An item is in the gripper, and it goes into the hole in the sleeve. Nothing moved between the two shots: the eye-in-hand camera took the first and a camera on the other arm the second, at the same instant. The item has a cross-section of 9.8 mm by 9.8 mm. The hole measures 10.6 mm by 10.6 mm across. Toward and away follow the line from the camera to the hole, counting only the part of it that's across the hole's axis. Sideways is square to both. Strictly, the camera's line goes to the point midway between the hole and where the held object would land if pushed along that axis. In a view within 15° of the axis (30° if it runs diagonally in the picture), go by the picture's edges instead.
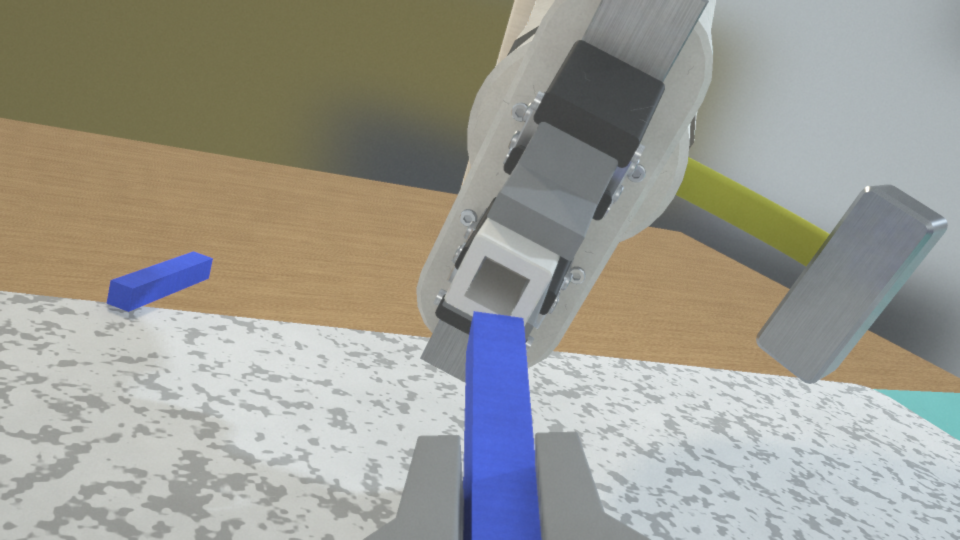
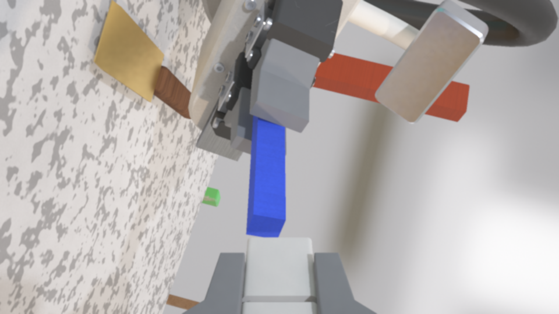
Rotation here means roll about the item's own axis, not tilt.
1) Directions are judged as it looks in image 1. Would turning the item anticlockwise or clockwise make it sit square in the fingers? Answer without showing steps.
anticlockwise
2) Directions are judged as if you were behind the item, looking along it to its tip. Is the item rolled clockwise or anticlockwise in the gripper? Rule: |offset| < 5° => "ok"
clockwise
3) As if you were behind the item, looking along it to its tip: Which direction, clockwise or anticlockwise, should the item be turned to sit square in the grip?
anticlockwise
